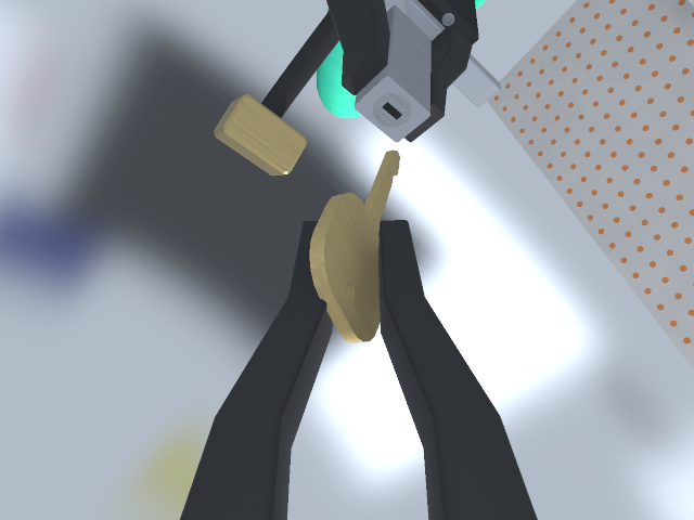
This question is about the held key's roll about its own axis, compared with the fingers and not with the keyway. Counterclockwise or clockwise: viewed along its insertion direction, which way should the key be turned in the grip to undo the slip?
It should be turned clockwise in the grip.
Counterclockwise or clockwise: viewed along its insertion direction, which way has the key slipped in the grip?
It has slipped counterclockwise in the grip.
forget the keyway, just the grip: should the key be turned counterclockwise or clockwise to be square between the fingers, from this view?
clockwise
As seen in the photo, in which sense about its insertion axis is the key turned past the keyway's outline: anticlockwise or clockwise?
clockwise
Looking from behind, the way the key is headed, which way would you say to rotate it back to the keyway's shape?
Counterclockwise.
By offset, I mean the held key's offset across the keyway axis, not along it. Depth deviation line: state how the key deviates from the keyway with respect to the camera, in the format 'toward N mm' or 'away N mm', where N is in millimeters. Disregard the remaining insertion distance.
toward 3.9 mm
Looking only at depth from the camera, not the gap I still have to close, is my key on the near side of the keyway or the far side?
It's on the near side.
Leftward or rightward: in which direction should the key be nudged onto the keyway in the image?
Leftward
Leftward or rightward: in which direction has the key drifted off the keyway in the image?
Rightward
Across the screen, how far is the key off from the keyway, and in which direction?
1.9 mm to the right
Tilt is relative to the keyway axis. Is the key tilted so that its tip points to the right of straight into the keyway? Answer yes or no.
yes
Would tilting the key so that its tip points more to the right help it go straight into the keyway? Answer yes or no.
no
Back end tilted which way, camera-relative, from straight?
Toward the camera.
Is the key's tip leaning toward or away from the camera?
It's leaning away from the camera.
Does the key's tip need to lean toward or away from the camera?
It needs to lean toward the camera.
